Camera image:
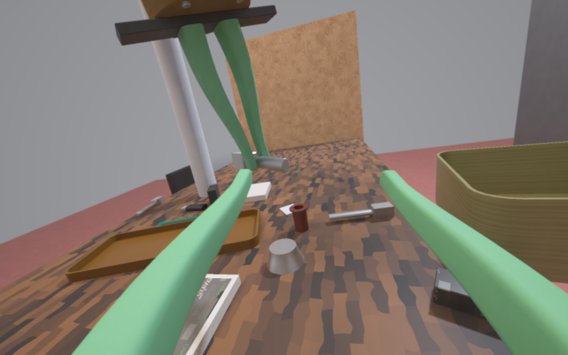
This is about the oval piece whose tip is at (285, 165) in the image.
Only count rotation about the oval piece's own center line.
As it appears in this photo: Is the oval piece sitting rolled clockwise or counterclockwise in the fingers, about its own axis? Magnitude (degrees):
17° clockwise
